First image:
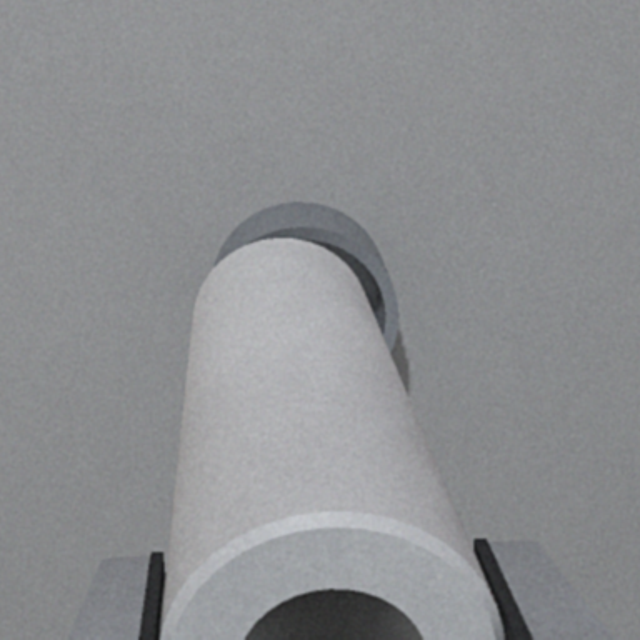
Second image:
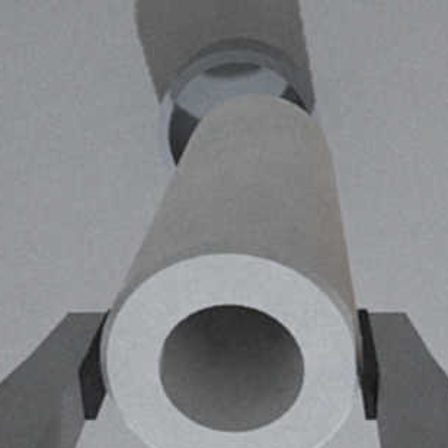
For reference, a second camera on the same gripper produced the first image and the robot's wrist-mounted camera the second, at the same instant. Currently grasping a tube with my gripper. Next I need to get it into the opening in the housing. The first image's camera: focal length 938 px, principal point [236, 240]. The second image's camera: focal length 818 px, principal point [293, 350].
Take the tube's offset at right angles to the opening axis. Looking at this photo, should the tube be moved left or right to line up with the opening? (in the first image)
It should be moved right.

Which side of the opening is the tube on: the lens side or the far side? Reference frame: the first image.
the lens side

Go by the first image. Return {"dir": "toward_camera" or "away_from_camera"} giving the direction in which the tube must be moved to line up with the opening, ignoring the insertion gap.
{"dir": "away_from_camera"}

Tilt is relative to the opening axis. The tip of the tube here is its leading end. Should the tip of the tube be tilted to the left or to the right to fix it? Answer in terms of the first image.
The tip should be tilted to the right.
